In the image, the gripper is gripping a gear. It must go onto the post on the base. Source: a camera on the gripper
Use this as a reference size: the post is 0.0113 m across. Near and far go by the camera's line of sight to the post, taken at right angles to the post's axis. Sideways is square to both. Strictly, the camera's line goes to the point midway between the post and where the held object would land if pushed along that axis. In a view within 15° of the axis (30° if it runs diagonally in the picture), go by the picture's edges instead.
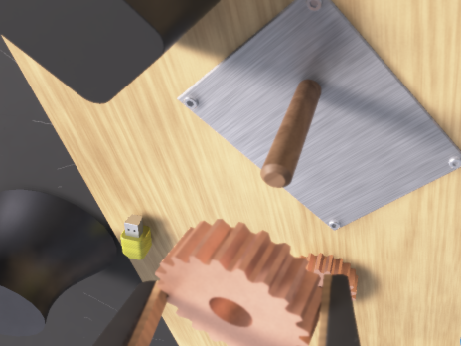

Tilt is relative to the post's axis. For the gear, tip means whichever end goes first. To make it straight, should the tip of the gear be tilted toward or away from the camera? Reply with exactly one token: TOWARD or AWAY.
AWAY
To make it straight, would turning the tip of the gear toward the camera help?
No
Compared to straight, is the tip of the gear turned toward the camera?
Yes
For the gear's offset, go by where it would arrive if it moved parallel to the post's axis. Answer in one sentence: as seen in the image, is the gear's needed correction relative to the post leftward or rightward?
Its needed correction is leftward.
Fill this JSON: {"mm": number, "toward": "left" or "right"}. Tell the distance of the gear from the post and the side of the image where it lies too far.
{"mm": 4, "toward": "right"}
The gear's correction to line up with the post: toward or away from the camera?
Toward
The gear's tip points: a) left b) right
b
